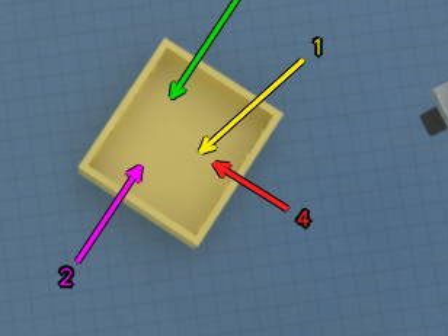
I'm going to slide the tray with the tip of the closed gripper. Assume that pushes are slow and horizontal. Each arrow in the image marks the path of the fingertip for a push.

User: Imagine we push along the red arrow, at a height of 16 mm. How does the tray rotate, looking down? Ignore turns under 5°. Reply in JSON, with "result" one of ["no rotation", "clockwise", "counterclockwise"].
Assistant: {"result": "no rotation"}
